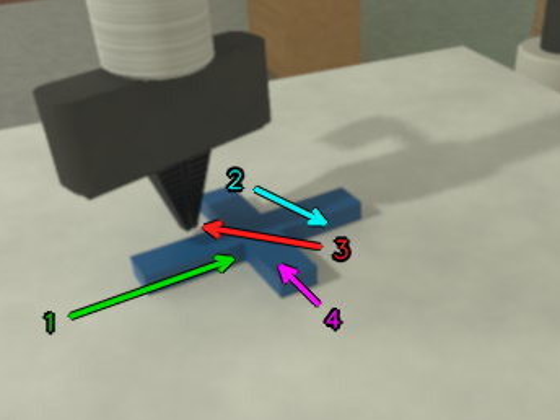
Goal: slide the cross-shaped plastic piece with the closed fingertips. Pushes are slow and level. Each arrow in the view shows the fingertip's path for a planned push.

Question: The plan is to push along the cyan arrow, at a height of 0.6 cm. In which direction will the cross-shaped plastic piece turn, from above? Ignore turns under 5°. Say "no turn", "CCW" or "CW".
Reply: CW
